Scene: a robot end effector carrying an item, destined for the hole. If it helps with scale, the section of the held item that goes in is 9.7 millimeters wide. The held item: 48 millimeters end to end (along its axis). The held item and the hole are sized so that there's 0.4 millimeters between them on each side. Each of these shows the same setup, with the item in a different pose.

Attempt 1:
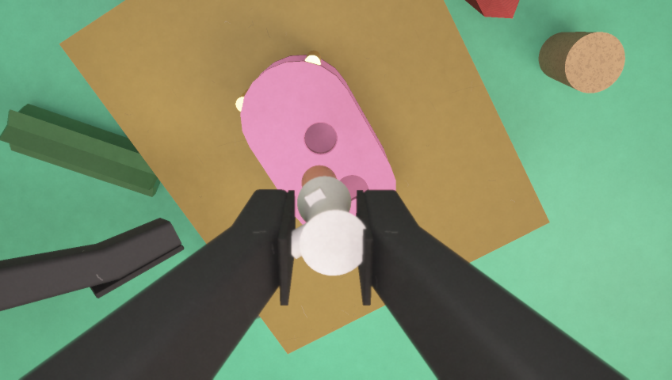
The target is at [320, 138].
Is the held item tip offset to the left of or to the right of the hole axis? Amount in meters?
left, 0.0001 m
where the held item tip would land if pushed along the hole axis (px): [320, 152]

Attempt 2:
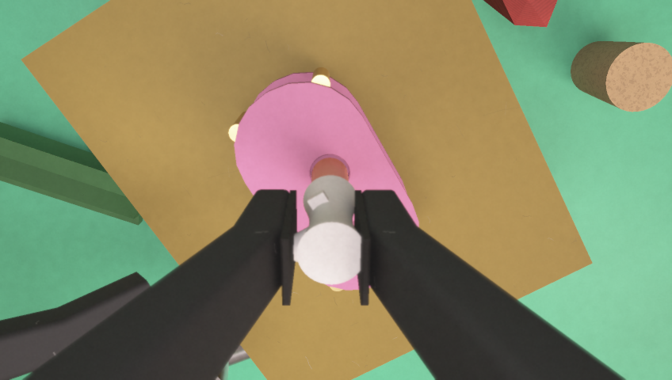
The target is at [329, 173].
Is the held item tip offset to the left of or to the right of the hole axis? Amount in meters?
0.0000 m
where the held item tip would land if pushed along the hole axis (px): [329, 173]

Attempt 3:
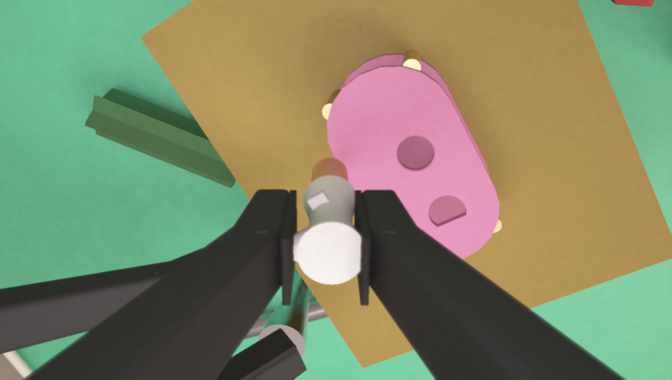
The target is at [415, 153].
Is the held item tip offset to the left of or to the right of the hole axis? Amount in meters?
left, 0.0222 m
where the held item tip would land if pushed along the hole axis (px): [335, 158]
